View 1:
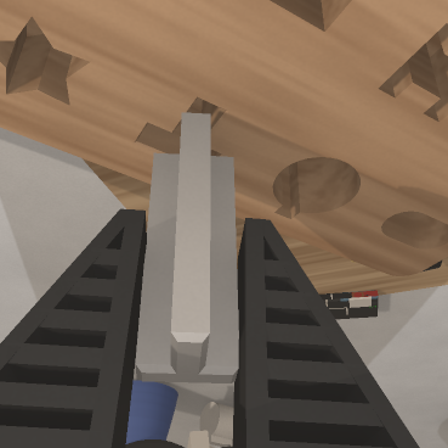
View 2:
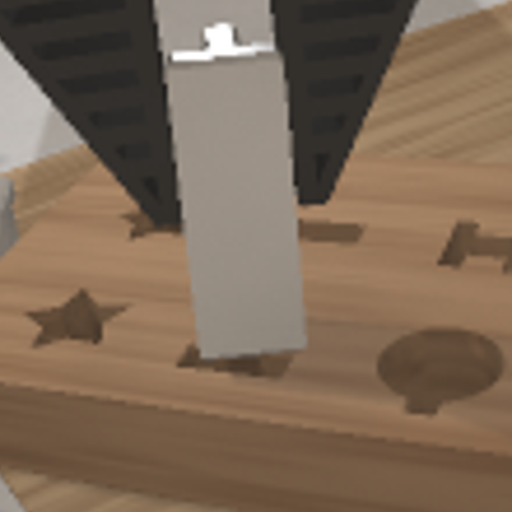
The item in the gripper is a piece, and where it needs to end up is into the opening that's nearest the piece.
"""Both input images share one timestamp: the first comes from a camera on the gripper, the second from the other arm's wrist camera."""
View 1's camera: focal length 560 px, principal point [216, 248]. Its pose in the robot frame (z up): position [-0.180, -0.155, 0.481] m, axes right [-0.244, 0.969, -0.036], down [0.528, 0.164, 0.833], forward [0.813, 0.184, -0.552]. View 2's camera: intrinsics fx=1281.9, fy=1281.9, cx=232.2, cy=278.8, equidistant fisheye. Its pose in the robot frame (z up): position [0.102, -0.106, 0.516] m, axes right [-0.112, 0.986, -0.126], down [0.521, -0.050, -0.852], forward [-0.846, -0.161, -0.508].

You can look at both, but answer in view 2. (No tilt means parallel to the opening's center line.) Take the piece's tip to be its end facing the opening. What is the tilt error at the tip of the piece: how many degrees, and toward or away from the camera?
3° toward the camera
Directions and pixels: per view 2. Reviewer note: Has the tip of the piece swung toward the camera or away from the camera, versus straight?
The tip has swung 3° toward the camera.
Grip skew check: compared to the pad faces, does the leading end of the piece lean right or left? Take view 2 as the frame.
left
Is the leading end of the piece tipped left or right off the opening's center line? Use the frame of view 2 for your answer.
left
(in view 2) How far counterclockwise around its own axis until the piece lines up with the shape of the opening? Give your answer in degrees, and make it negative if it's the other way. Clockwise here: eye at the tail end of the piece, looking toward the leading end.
-26
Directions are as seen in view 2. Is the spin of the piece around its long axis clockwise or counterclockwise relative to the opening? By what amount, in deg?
counterclockwise, 26 degrees
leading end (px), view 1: [194, 141]
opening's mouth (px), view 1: [191, 133]
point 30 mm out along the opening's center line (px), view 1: [182, 240]
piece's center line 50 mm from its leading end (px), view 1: [189, 339]
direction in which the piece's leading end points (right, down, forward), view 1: [0.00, -0.81, 0.59]
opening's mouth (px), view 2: [247, 340]
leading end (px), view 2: [250, 332]
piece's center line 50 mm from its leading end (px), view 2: [223, 67]
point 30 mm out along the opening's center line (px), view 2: [225, 194]
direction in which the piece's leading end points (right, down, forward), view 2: [0.09, 0.88, 0.47]
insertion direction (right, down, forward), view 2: [0.13, 0.85, 0.51]
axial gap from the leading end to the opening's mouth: 2.1 mm
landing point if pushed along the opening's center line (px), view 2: [251, 341]
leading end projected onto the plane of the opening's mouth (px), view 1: [195, 134]
